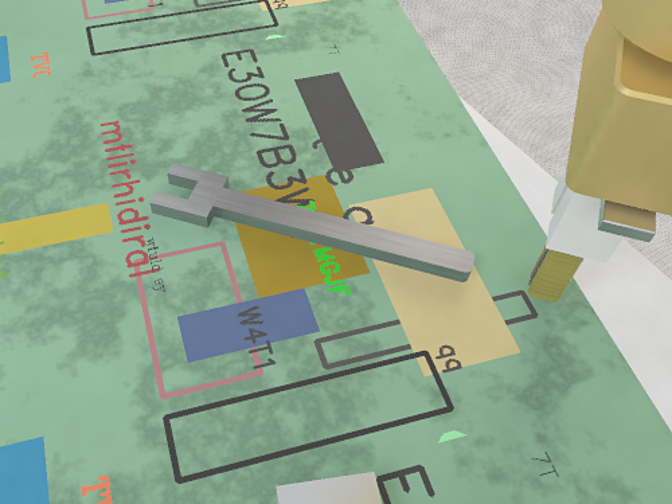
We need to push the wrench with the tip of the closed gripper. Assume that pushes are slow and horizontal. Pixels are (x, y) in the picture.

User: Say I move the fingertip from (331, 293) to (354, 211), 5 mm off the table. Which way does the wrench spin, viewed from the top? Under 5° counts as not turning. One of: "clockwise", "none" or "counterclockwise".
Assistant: counterclockwise
